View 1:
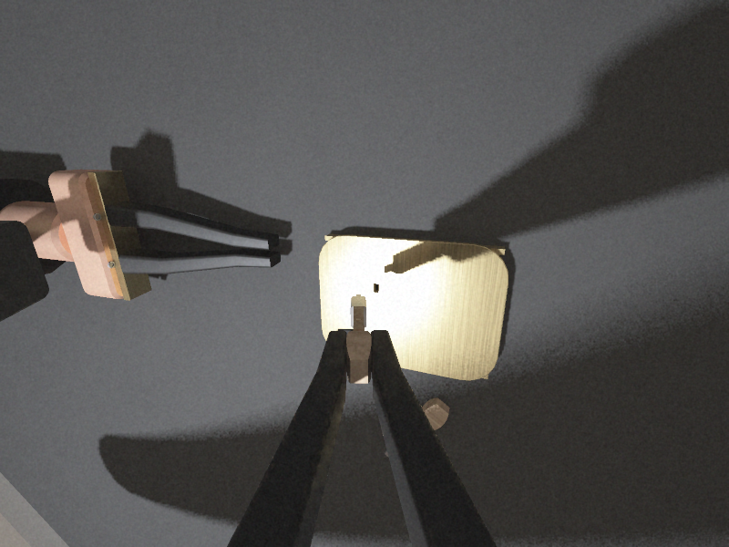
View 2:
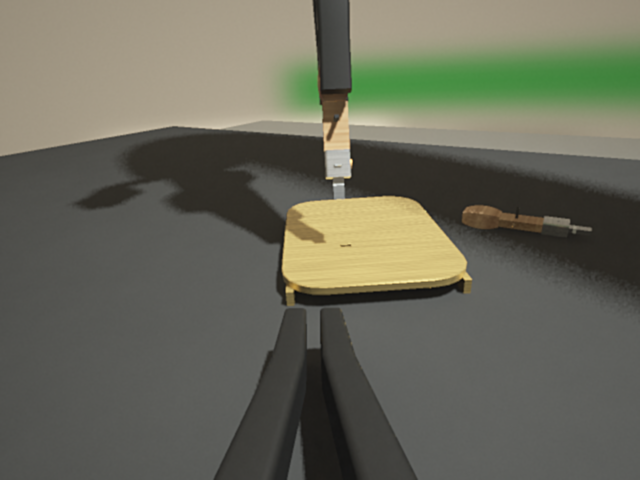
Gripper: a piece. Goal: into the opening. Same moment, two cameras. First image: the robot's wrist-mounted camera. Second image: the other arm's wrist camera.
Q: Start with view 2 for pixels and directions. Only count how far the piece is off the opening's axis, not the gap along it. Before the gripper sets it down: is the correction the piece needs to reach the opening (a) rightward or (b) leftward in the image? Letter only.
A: a
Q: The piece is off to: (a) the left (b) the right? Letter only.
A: a
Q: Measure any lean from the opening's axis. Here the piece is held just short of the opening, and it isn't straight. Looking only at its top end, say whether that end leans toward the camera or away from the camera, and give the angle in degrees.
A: Away from the camera, 21°
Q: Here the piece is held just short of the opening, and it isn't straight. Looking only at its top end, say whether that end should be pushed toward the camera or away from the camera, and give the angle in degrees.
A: Toward the camera, 21°
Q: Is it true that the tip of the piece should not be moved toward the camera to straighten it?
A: Yes
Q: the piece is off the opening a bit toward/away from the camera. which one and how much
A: toward, 2 mm
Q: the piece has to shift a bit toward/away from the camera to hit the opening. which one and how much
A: away, 2 mm
